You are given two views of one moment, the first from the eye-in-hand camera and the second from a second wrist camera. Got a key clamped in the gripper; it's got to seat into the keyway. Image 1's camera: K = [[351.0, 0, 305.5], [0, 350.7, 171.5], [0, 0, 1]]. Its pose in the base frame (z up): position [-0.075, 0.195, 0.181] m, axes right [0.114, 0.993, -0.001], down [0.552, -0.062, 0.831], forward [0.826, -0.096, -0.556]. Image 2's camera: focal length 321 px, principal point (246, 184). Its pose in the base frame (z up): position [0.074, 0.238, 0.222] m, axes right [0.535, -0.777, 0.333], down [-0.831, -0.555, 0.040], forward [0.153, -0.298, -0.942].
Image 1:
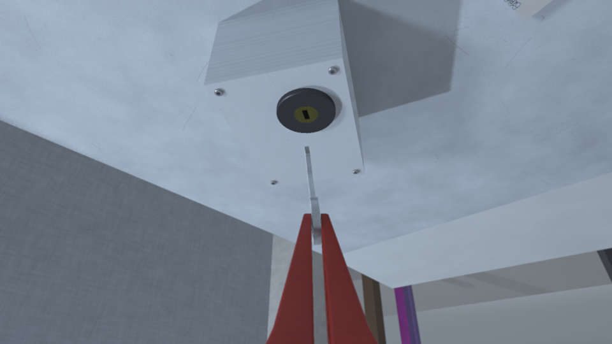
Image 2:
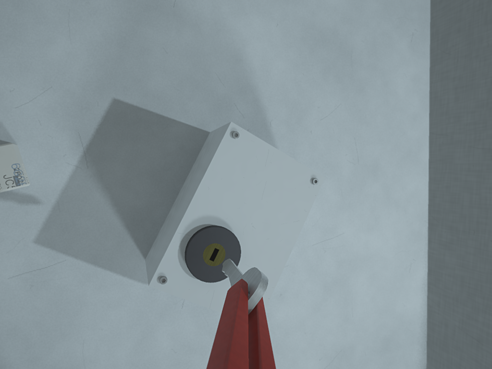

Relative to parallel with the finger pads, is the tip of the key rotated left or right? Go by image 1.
Left

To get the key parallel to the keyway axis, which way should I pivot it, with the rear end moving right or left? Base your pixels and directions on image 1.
Left

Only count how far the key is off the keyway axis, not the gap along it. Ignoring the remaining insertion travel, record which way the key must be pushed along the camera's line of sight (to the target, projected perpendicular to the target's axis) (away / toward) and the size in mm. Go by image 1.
Toward, 0.9 mm

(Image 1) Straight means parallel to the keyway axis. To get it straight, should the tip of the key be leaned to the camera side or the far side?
Lean it 3° to the camera side.

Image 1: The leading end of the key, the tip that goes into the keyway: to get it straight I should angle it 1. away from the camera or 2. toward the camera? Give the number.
2

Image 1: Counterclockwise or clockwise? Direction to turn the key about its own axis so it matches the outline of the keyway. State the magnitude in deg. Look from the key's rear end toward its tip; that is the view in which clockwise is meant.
14 degrees counterclockwise

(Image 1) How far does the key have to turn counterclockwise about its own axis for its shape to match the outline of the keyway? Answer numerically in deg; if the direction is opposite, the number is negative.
14

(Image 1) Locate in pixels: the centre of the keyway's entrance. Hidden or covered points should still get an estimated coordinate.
(306, 114)

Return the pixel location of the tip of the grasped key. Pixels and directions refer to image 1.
(306, 147)

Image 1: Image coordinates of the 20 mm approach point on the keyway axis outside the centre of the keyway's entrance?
(305, 144)

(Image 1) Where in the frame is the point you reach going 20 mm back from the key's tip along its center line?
(310, 181)

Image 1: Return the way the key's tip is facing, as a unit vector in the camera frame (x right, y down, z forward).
[-0.09, -0.80, 0.59]

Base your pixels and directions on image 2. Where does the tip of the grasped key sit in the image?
(225, 263)

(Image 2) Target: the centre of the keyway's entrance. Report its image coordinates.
(214, 254)

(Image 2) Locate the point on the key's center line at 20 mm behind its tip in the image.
(233, 275)

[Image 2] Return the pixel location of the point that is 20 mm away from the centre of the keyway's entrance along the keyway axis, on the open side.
(224, 265)

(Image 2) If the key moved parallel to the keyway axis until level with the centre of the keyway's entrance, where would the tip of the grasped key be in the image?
(214, 253)

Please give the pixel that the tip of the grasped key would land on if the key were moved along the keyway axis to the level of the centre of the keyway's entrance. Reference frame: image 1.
(306, 115)
